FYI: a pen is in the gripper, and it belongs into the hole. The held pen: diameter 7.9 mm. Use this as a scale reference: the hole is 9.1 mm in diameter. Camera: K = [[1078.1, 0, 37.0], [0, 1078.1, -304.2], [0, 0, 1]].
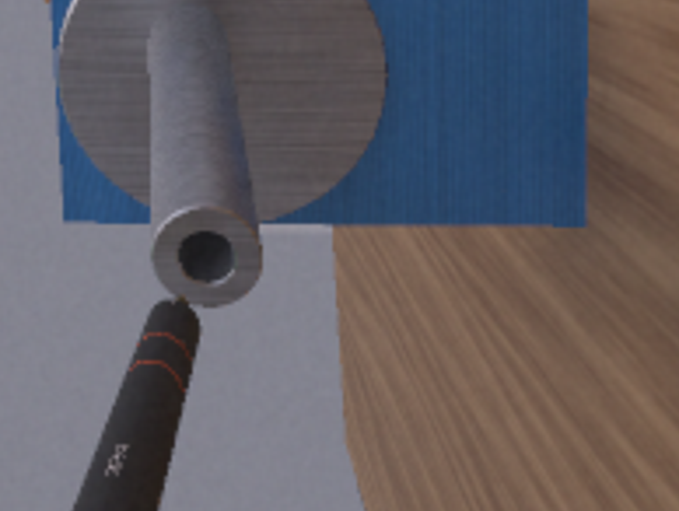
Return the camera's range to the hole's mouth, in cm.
19.9 cm
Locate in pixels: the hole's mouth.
(206, 258)
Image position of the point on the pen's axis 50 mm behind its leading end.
(141, 430)
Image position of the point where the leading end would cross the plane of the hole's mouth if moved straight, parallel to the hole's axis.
(182, 285)
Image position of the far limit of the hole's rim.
(208, 284)
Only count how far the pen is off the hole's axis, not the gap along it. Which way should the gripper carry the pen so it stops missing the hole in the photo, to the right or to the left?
It should carry it to the right.
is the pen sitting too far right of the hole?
no
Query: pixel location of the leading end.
(183, 297)
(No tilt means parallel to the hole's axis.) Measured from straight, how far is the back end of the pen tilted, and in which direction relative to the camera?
21°, toward the camera
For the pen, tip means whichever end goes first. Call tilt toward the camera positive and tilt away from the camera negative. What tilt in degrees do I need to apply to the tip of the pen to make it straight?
+21°
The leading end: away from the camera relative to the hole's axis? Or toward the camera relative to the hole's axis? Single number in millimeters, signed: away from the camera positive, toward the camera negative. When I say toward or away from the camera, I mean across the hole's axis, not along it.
+4.8
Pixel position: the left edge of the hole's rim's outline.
(178, 258)
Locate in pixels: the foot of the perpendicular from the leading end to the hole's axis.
(207, 269)
